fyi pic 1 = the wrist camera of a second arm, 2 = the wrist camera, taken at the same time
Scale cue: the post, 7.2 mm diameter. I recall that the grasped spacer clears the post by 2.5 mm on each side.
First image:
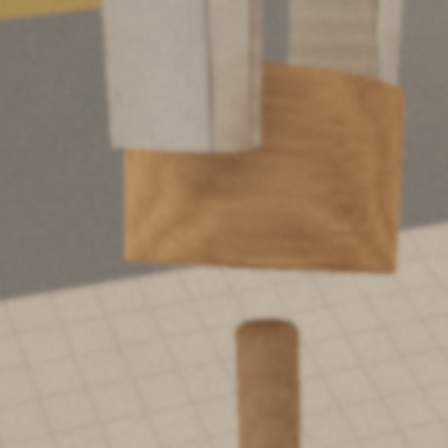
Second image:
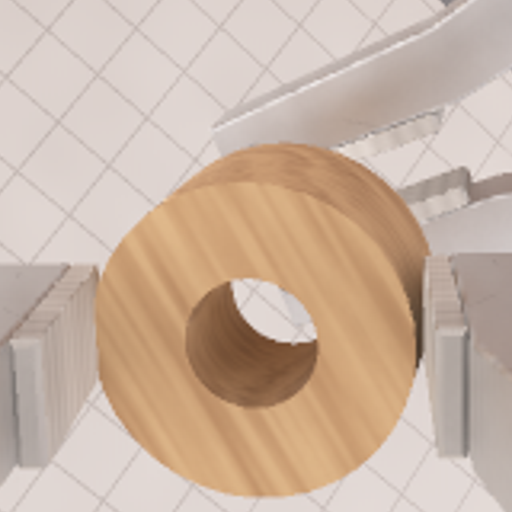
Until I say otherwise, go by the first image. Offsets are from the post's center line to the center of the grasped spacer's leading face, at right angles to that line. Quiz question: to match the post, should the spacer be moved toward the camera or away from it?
Toward it
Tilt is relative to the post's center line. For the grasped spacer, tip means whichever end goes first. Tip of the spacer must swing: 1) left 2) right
2
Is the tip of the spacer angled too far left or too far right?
Too far left
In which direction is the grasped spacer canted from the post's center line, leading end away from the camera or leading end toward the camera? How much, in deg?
toward, 9°
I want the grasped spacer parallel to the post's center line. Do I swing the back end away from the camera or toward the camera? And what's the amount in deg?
toward, 9°
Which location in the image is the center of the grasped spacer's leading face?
[262, 267]
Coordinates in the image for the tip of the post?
[267, 323]
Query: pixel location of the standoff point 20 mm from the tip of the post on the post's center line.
[262, 133]
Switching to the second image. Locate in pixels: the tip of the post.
[299, 263]
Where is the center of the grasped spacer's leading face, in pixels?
[290, 286]
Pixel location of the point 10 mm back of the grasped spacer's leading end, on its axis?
[270, 315]
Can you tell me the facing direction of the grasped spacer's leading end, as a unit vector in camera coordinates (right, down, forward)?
[0.15, -0.24, 0.96]
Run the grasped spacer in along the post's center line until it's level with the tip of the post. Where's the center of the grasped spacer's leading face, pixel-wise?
[291, 271]
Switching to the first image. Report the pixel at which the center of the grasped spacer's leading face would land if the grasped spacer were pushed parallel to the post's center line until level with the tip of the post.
[263, 321]
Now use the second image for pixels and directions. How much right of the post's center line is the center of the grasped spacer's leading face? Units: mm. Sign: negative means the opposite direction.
-1
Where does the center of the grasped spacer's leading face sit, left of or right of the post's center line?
left
